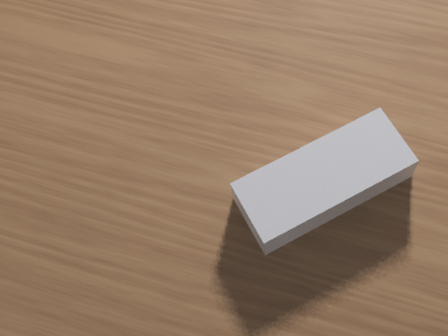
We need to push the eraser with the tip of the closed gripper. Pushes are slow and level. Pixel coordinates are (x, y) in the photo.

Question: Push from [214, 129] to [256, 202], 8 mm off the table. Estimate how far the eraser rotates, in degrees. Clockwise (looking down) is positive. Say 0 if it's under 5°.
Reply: -25

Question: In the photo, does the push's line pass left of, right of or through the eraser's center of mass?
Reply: Left of it

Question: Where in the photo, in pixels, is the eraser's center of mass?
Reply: [323, 179]

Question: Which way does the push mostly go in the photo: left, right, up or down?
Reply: down
